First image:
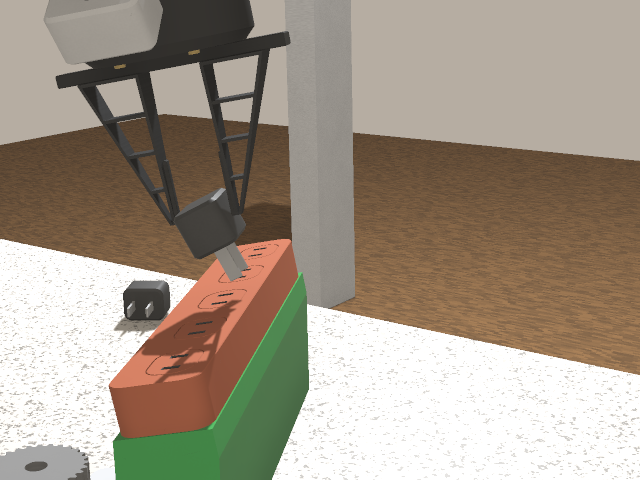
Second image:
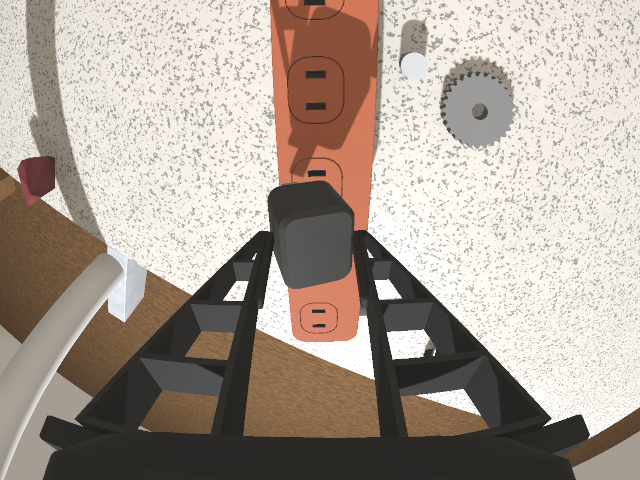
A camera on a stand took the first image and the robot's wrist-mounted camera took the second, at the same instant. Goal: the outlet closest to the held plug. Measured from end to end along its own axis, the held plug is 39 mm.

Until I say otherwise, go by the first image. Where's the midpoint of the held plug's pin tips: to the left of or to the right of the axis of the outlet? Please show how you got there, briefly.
Tip at (239, 274), outlet at (222, 298)
Gap along the axis ≈ 10.5 mm
Pushed straight in, it lands at (244, 295)
Its miss has a component of 22.3 px to the right
Scale that way ≈ 2.12 px/mm
Offset = 22.3 / 2.12 = 10.5 mm
So: right
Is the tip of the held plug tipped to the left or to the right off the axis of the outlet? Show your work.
Tip at (239, 274)
30 mm back along its center line: (208, 219)
If it were straight, that would be at (226, 213)
The difference has a component of 18.9 px to the left
At about 2.16 px/mm, that's 18.9 / 2.16 = 8.7 mm
Its rear end leans asin(8.7 / 30) = 17° that way, so its tip points to the right
So: right
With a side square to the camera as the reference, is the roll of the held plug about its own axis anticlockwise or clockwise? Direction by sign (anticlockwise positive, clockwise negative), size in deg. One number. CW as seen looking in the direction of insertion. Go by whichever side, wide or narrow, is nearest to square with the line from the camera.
-19
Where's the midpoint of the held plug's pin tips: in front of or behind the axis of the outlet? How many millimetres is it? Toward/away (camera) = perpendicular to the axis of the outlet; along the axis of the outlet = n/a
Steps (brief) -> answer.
The first image: tip at (239, 274), outlet at (222, 298)
The second image: tip at (289, 198), outlet at (317, 187)
Let g be the gap along the axis, d the offset away from the first image's camera, and s the offset to the right in the first image
s ≈ 10.5 mm
In the first image it looks 9.3 mm out along the axis: 0.97 g + 0.26 d = 9.3
In the second image it looks 4.6 mm out along the axis: 0.42 g + 0.87 d + 0.26 s = 4.6
Solving: g = 10.4 mm, d = -2.8 mm
So: 2.8 mm in front
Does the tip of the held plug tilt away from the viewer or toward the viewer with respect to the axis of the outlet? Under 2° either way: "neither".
toward
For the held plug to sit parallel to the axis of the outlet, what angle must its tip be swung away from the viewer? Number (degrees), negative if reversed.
4
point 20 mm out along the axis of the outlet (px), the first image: (213, 258)
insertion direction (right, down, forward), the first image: [0.19, 0.95, 0.24]
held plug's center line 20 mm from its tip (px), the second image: (303, 222)
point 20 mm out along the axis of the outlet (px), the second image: (317, 209)
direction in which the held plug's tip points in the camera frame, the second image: [-0.30, -0.51, 0.80]
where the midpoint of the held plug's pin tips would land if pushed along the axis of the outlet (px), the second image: (291, 187)
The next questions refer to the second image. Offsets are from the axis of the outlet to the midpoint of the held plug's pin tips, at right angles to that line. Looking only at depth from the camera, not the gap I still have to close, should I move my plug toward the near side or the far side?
Toward the near side.
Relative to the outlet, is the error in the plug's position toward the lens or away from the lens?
Away from the lens
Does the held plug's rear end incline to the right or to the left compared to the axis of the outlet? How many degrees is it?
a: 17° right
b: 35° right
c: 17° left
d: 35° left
a
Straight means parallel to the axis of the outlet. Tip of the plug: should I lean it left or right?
Right.
